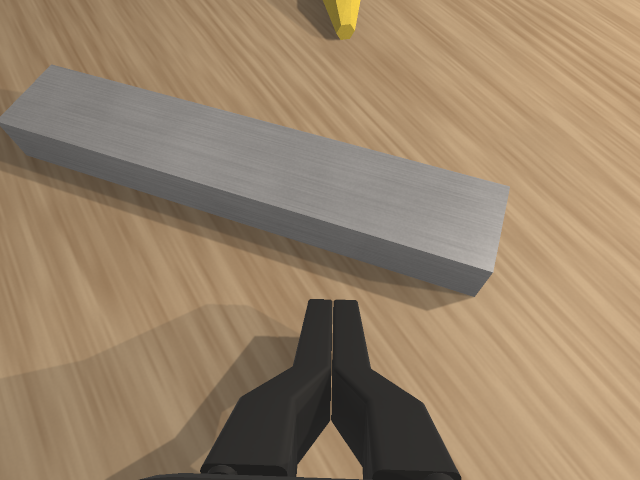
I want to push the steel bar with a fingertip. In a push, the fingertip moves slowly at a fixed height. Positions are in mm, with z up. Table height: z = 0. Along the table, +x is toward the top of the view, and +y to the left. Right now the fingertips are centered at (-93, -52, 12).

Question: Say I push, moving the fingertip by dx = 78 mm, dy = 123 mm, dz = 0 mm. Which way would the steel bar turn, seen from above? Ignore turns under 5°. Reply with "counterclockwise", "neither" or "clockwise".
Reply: neither

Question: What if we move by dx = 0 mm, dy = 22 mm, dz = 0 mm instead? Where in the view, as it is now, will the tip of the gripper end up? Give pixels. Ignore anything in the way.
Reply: (259, 325)

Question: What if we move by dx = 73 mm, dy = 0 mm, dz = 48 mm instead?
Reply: (330, 29)

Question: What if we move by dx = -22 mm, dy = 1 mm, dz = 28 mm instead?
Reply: (331, 378)

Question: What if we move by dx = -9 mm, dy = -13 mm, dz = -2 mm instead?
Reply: (376, 357)

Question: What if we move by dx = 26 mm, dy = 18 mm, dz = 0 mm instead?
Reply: (276, 251)

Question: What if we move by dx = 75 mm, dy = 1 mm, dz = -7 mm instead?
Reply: (327, 150)
